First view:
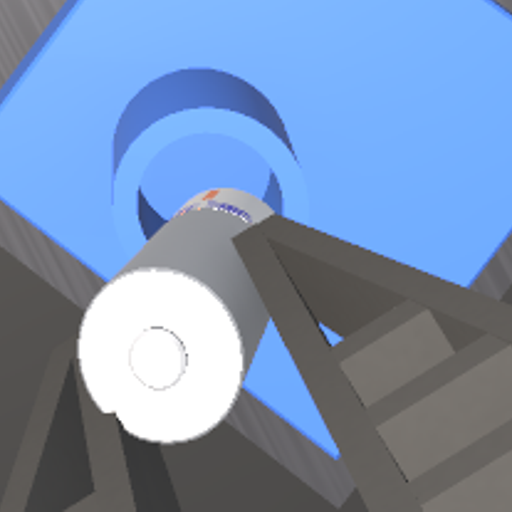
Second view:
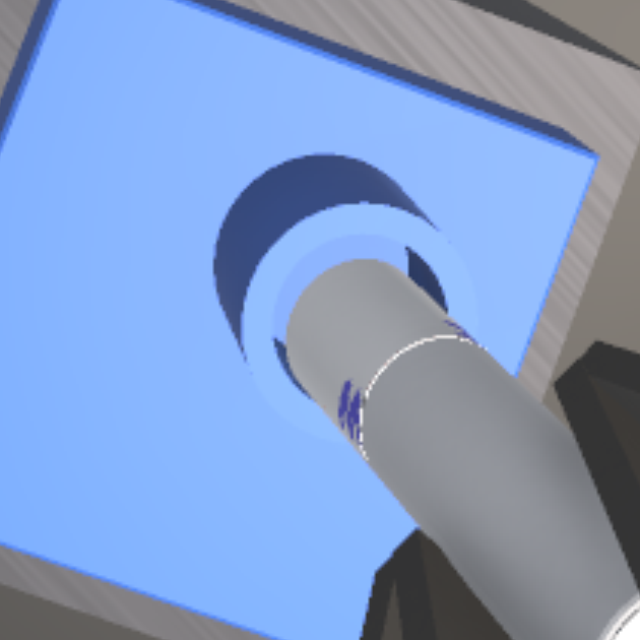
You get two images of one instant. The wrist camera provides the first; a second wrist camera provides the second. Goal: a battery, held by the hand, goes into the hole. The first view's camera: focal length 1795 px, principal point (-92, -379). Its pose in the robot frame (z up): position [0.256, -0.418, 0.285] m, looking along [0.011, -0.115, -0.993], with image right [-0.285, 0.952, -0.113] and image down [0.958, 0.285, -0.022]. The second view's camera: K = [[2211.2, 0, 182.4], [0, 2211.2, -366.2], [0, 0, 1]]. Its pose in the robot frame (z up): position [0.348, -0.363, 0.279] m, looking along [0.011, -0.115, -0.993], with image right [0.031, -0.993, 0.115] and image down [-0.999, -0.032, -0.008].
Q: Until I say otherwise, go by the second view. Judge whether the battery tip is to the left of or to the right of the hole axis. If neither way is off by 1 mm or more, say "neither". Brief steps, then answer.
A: Tip at (353, 328), hole at (360, 323)
Gap along the axis ≈ 6.2 mm
Pushed straight in, it lands at (337, 302)
Its miss has a component of 23.3 px left
Scale that way ≈ 13.56 px/mm
Offset = 23.3 / 13.56 = 1.7 mm
Answer: Left

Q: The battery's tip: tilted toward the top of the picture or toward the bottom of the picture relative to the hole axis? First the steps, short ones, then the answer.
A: Tip at (353, 328)
30 mm back along its center line: (552, 541)
If it were straight, that would be at (456, 491)
The difference has a component of 60.6 px toward the bottom of the picture
At about 17.7 px/mm, that's 60.6 / 17.7 = 3.4 mm
Its rear end leans asin(3.4 / 30) = 7° that way, so its tip points toward the top of the picture
Answer: Up

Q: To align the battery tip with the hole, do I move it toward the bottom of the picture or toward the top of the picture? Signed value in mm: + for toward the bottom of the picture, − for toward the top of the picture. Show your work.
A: Tip at (353, 328), hole at (360, 323)
Gap along the axis ≈ 6.2 mm
Pushed straight in, it lands at (337, 302)
Its miss has a component of 21.5 px toward the top of the picture
Scale that way ≈ 13.79 px/mm
Offset = 21.5 / 13.79 = 1.6 mm
Answer: 1.6
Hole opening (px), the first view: (209, 205)
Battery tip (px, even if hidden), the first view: (228, 250)
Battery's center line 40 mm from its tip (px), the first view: (167, 343)
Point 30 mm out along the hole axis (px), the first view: (231, 329)
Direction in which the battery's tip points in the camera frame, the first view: [0.27, 0.18, 0.95]
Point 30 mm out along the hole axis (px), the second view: (459, 476)
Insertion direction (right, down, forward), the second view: [-0.12, 0.01, 0.99]
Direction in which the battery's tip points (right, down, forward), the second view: [-0.31, -0.11, 0.95]
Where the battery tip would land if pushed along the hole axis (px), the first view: (224, 228)

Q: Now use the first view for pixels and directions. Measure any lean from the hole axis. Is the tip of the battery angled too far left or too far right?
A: Too far right

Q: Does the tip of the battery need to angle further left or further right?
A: Further left
